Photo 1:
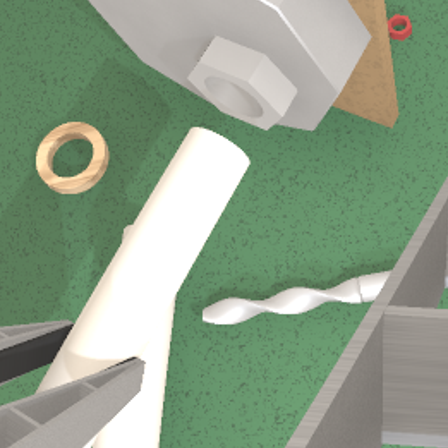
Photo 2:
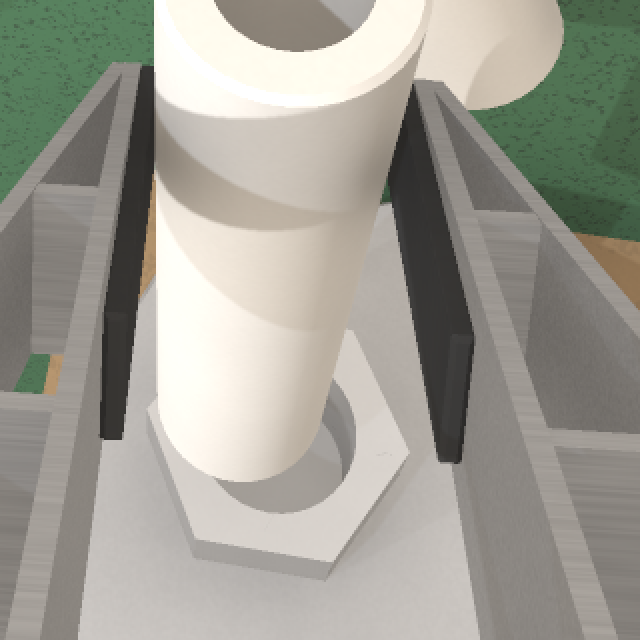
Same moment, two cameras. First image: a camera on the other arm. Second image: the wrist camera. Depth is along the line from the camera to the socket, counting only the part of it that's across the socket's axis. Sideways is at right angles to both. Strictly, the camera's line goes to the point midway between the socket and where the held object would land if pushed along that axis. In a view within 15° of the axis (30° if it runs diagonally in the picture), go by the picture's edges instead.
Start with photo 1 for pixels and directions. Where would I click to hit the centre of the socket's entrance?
(233, 97)
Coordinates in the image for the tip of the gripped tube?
(219, 147)
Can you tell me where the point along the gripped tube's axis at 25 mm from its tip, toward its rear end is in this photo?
(183, 208)
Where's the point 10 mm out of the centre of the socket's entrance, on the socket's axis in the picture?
(219, 120)
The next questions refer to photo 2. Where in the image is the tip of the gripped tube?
(240, 395)
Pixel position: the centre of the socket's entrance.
(277, 430)
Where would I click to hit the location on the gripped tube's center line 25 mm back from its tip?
(248, 334)
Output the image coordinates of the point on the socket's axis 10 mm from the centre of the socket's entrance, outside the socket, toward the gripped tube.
(281, 410)
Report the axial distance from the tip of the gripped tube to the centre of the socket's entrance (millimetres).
19.9 mm
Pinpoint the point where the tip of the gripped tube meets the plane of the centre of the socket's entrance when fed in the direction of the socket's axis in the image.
(234, 437)
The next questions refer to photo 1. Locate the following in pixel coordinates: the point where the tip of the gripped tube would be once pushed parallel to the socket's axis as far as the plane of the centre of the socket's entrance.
(247, 100)
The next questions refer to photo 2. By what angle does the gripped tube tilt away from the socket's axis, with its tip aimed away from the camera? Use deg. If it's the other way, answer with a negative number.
0
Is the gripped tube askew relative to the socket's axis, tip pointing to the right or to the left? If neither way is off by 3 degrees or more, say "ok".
ok
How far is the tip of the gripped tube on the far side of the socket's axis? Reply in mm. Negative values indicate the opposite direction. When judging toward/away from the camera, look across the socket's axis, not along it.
-2.5
